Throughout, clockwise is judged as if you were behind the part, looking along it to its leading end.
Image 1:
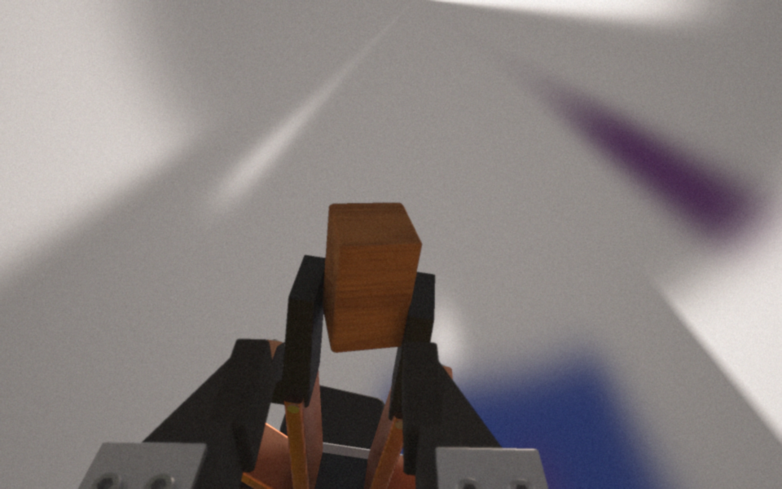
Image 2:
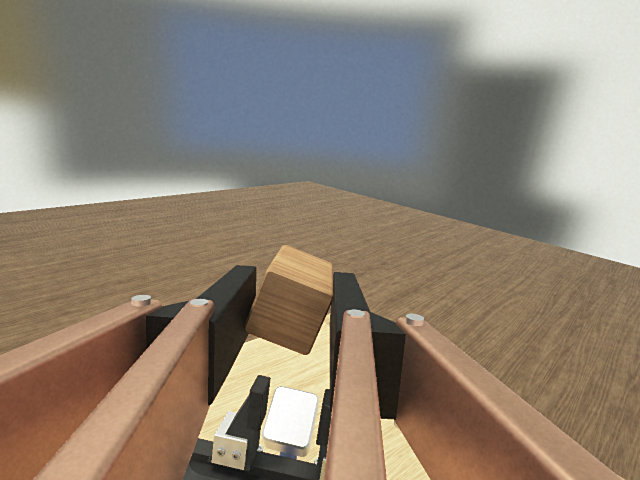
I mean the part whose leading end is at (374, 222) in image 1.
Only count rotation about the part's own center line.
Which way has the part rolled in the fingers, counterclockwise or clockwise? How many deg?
18° clockwise
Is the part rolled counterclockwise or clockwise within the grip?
Clockwise
